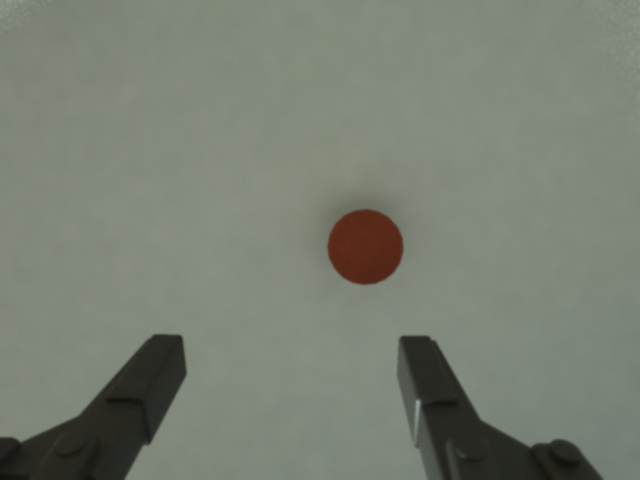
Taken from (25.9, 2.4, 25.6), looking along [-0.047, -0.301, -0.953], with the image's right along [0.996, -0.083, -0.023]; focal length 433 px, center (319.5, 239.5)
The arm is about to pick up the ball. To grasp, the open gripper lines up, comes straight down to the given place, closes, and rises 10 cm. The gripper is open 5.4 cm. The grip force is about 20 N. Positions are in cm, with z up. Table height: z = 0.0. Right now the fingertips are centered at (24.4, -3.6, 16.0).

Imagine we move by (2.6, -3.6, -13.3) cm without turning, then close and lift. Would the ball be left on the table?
Yes.
